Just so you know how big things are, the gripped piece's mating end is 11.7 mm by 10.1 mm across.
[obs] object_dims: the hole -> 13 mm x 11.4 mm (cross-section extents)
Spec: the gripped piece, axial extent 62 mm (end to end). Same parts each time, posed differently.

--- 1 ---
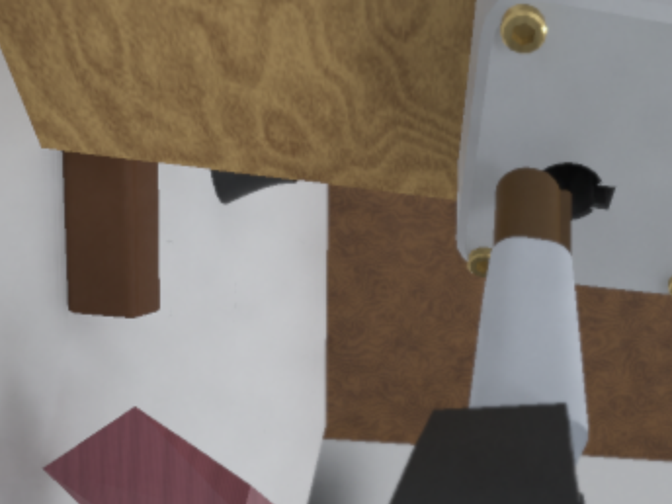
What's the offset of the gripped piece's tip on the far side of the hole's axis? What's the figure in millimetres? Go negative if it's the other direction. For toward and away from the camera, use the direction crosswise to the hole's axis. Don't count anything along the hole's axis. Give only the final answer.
-7

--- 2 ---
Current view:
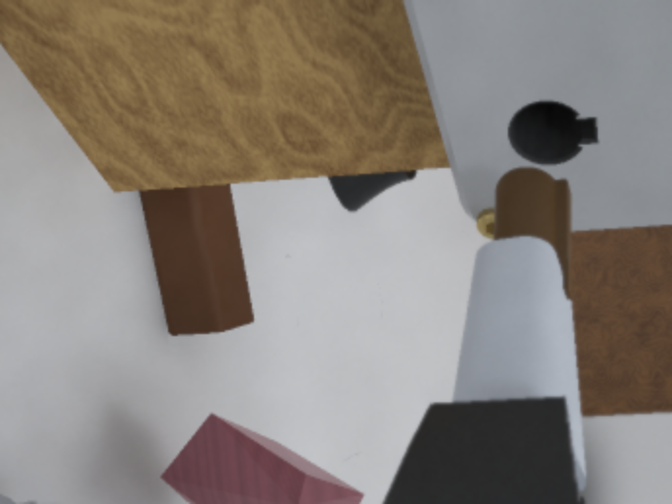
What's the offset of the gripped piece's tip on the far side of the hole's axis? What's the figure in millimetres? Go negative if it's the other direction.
3

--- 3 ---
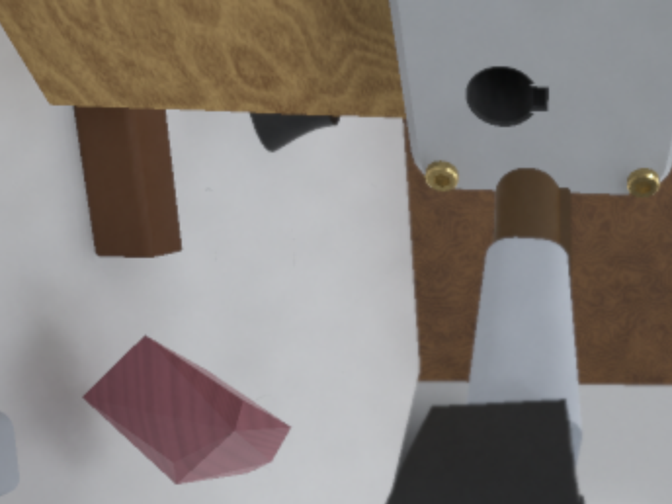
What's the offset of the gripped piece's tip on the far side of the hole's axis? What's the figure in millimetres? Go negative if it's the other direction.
-3

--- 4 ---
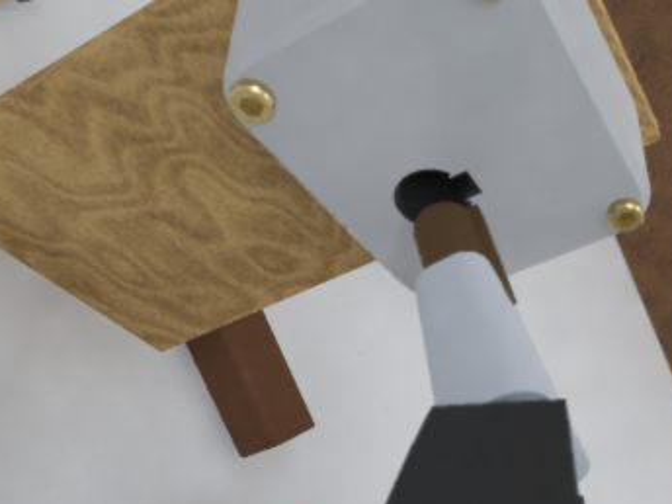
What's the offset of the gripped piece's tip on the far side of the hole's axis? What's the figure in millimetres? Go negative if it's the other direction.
1

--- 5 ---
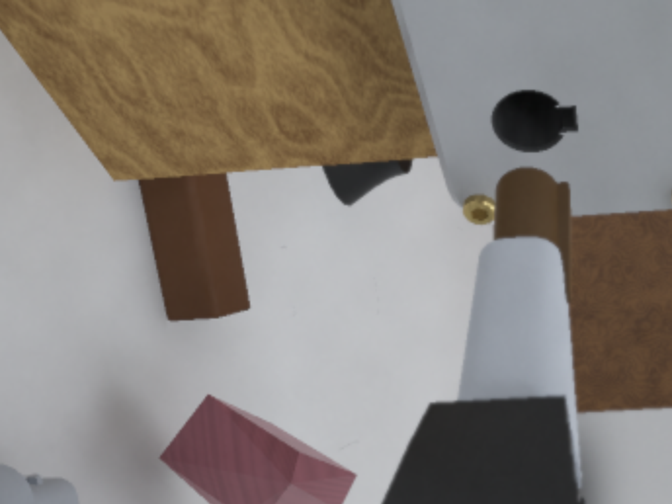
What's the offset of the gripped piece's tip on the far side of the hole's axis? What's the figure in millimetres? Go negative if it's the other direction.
0

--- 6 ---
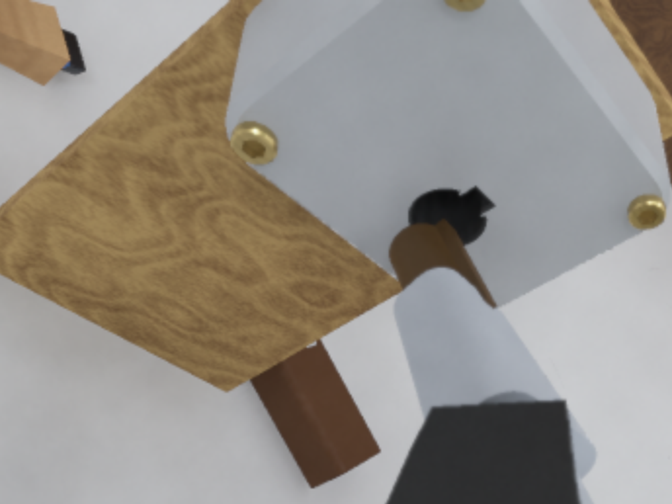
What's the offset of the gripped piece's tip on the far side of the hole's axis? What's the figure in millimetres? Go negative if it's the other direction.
5

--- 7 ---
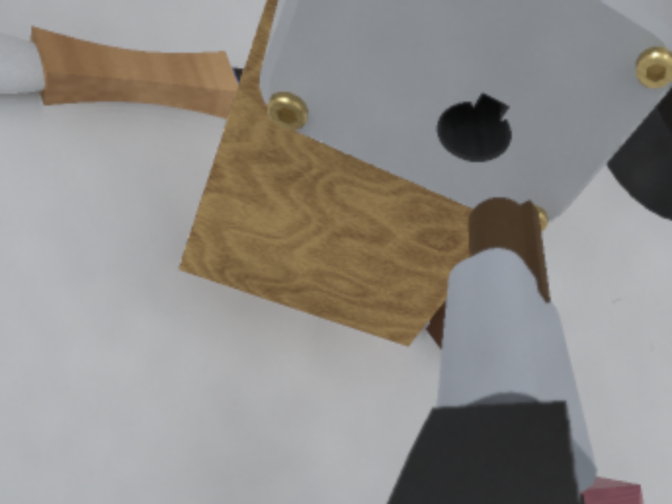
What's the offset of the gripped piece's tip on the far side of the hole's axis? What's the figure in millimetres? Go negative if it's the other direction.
3

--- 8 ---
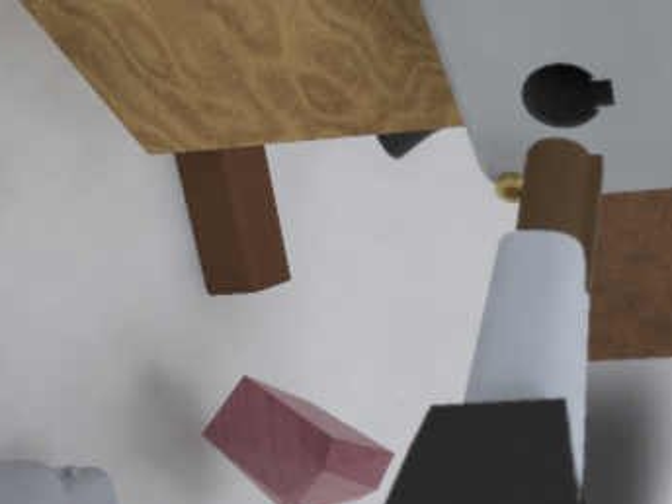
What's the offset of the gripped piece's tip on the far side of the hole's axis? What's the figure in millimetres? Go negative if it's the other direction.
0
